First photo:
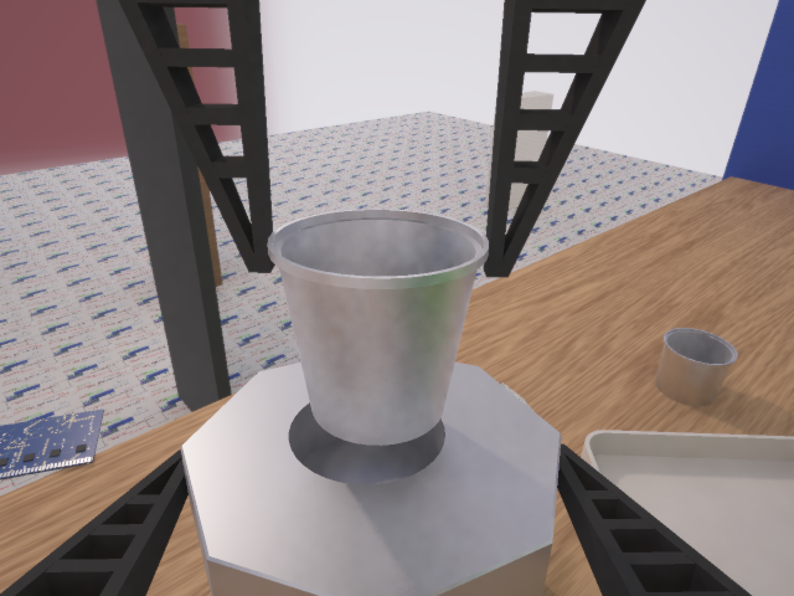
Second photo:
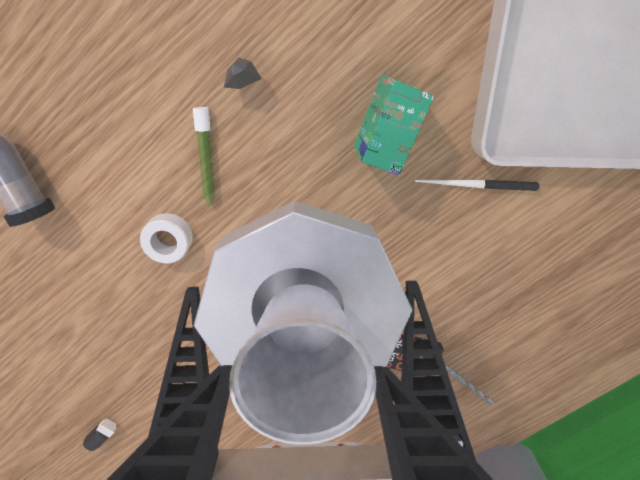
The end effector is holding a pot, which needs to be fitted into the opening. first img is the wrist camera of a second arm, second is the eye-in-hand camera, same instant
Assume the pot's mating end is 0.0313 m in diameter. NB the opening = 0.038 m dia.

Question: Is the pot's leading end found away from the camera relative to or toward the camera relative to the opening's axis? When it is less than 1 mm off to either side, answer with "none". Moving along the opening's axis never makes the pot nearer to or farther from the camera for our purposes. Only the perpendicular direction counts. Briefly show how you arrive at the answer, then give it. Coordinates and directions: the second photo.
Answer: The second photo: leading end at (303, 320), opening at (297, 310)
The first photo: leading end at (377, 402), opening at (367, 429)
Let g be the gap along the axis, d the offset away from the second photo's camera, and s the offset to the right in the second photo
s ≈ 2.5 mm
In the second photo it looks 3.7 mm out along the axis: 0.47 g + 0.88 d - 0.01 s = 3.7
In the first photo it looks 6.1 mm out along the axis: 0.79 g - 0.61 d - 0.04 s = 6.1
Solving: g = 7.9 mm, d = 0.0 mm
Final answer: none
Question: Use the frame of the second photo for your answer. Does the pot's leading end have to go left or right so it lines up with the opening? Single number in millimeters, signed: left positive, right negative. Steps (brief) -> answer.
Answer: Leading end at (303, 320), opening at (297, 310)
Gap along the axis ≈ 7.9 mm
Pushed straight in, it lands at (303, 310)
Its miss has a component of 6.1 px right
Scale that way ≈ 2.43 px/mm
Offset = 6.1 / 2.43 = 2.5 mm
Final answer: 2.5
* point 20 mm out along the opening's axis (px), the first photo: (367, 358)
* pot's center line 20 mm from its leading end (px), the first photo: (378, 328)
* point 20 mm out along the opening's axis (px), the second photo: (296, 336)
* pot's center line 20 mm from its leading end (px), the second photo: (303, 348)
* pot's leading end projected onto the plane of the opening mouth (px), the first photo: (377, 429)
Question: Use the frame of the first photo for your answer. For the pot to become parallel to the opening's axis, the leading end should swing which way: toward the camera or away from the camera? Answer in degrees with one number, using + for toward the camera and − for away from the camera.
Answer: 0
